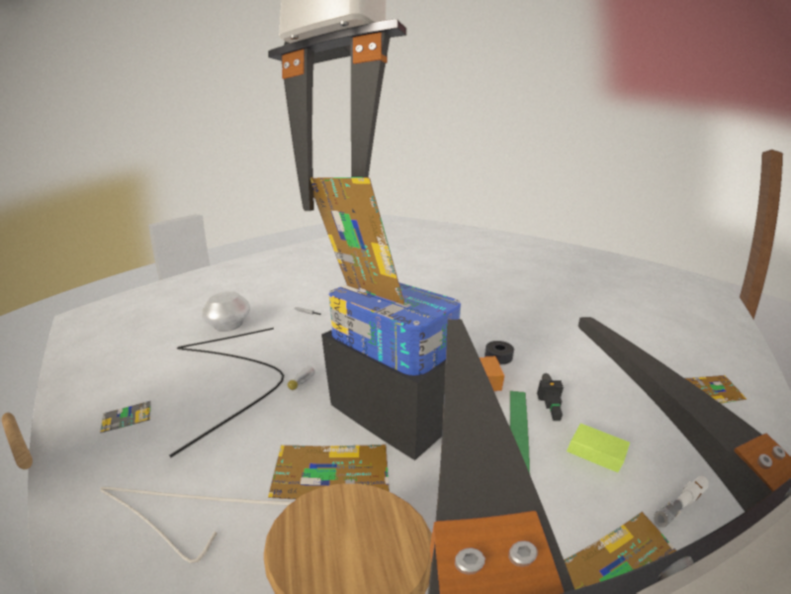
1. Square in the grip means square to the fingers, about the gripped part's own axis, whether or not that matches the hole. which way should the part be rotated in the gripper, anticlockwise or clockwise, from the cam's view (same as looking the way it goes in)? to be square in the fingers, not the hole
anticlockwise

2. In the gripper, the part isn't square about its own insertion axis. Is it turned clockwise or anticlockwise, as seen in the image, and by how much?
clockwise, 16°

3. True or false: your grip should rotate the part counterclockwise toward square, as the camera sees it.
True

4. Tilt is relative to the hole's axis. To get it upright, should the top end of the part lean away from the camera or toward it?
away

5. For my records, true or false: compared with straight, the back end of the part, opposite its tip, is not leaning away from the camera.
True

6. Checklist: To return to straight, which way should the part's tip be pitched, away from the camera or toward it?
The tip should be pitched 16° toward the camera.

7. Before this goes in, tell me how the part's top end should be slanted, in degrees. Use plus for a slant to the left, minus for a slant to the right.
-13°

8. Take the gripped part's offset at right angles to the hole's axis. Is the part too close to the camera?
Yes.

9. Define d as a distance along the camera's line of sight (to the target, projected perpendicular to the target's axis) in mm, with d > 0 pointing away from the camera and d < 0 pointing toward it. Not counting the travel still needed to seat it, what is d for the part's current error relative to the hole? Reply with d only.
-7.3

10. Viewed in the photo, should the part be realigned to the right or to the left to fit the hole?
Right

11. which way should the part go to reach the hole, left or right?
right

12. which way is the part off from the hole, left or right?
left
